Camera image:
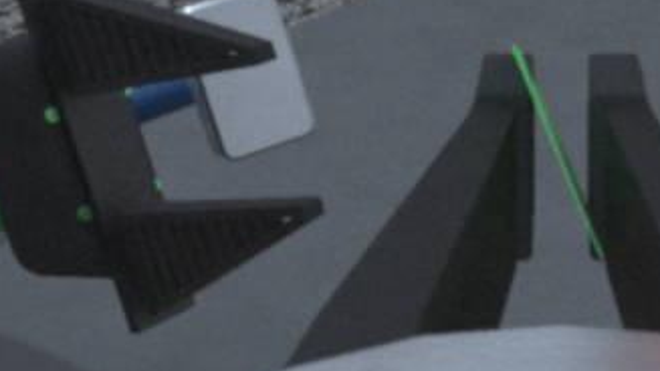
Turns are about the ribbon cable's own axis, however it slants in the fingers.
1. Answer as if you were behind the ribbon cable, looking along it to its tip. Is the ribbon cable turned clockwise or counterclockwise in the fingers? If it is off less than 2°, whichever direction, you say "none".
counterclockwise
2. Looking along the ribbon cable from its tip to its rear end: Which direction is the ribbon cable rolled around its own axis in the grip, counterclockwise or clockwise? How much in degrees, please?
clockwise, 23°
